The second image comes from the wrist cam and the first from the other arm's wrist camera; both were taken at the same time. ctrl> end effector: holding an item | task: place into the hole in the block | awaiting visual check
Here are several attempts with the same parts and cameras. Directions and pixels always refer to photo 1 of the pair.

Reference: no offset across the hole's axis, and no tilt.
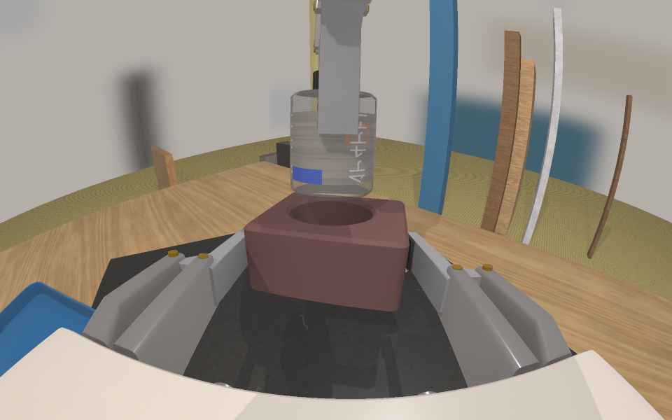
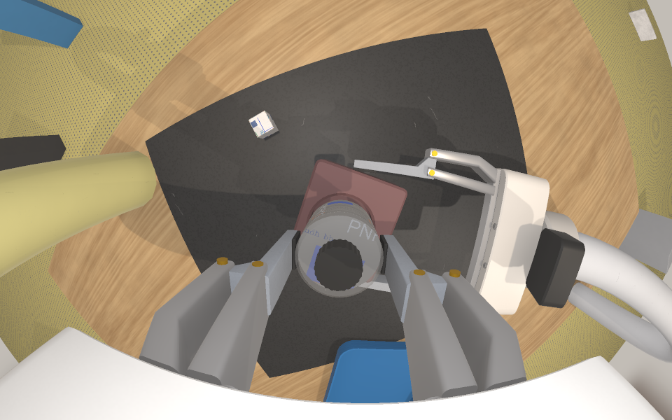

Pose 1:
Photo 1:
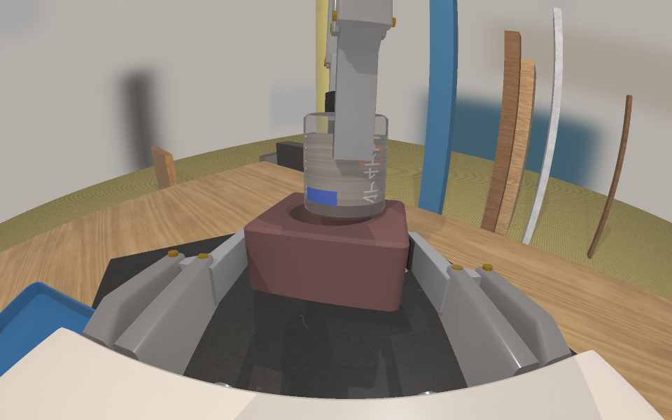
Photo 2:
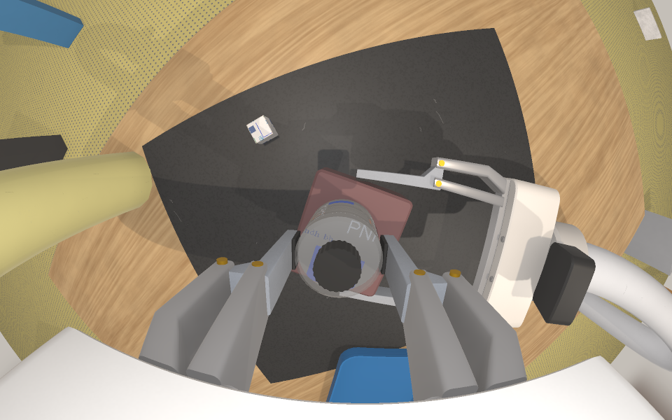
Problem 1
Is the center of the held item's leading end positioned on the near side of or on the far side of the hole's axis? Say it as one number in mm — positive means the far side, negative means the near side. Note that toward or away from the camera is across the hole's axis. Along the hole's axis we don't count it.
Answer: 1
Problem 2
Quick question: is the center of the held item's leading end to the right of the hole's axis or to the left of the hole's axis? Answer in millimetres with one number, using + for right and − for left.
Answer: 8
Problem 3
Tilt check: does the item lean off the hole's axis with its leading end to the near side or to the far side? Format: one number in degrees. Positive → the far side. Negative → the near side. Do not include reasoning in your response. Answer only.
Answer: -1

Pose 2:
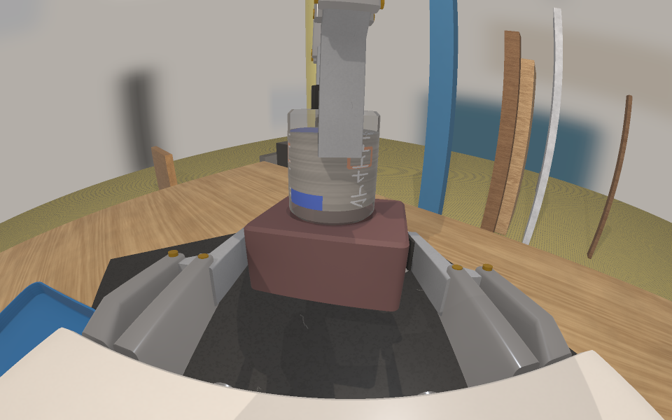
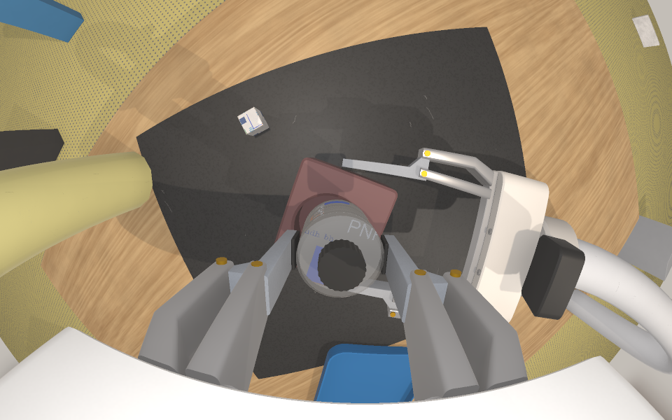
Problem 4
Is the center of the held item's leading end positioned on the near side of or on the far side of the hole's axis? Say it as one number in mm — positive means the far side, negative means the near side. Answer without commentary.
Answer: -7
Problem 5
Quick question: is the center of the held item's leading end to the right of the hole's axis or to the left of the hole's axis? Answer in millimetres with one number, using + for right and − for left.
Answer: 0
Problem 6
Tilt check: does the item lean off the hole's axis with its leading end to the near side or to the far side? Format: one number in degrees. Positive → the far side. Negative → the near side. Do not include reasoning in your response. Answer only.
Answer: 4

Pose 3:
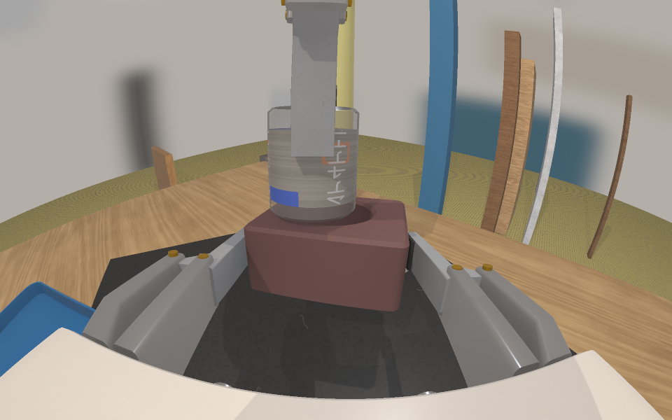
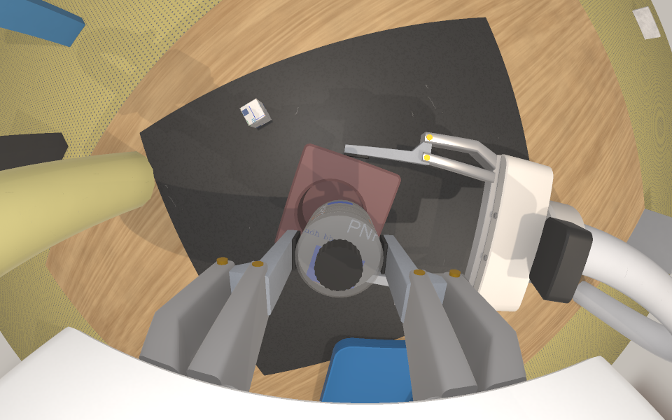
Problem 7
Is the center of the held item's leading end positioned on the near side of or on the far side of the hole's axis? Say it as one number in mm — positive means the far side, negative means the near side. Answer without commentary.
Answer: -8
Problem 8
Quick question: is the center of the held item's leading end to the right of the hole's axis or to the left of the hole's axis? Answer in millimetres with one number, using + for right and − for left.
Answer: -11
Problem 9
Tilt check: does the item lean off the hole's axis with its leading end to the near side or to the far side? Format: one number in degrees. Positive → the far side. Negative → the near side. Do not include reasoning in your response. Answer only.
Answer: 1
